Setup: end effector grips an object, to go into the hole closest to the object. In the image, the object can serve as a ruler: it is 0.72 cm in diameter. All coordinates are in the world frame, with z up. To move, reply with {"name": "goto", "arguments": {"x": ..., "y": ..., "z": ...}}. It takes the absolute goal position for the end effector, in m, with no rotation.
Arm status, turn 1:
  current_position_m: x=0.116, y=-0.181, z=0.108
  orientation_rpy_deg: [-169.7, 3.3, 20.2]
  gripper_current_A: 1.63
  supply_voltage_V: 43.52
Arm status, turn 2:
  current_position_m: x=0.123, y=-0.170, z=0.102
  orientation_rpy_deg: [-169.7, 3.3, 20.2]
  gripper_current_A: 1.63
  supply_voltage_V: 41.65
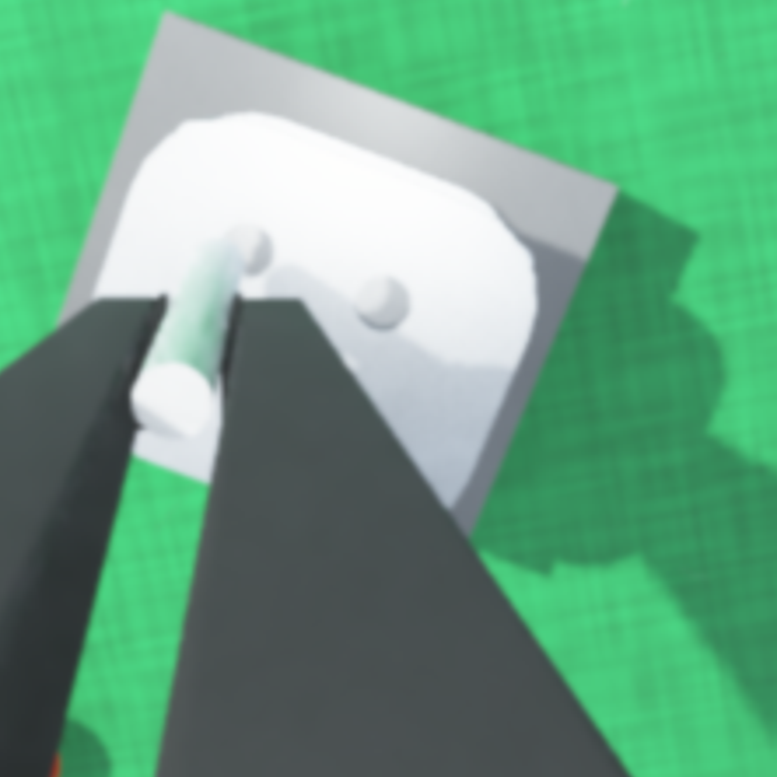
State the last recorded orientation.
[-169.7, 3.3, 20.2]

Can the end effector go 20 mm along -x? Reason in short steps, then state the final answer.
Now at x=0.123, y=-0.170, z=0.102
Move by x=-0.020, y=0.000, z=0.000
x: 0.123 - 0.020 = 0.103
y: -0.170 + 0.000 = -0.170
z: 0.102 + 0.000 = 0.102
Answer: {"name": "goto", "arguments": {"x": 0.103, "y": -0.170, "z": 0.102}}
